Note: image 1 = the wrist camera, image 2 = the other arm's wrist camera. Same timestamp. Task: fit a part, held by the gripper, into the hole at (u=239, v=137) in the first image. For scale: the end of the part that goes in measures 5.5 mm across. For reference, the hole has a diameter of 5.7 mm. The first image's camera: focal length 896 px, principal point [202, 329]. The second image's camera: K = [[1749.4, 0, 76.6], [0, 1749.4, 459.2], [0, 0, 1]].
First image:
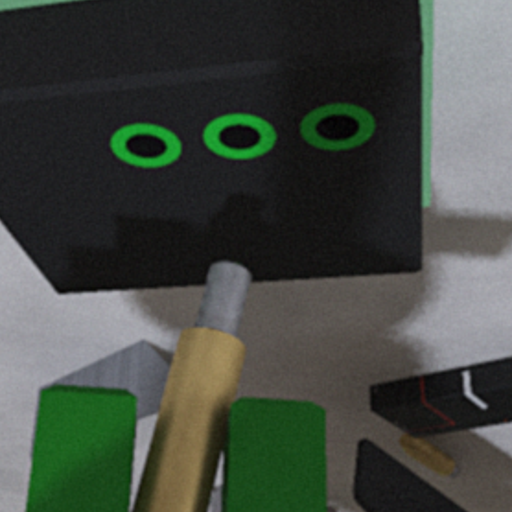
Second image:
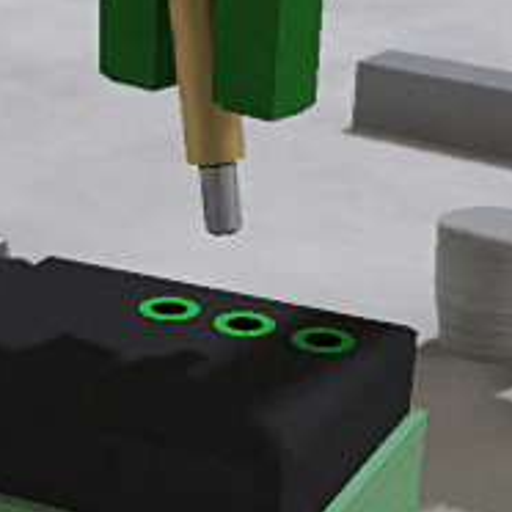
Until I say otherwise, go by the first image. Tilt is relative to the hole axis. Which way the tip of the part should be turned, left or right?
It should be turned to the left.
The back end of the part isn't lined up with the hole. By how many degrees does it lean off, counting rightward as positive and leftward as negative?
-11°
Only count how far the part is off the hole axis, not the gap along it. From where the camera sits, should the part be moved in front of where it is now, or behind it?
in front
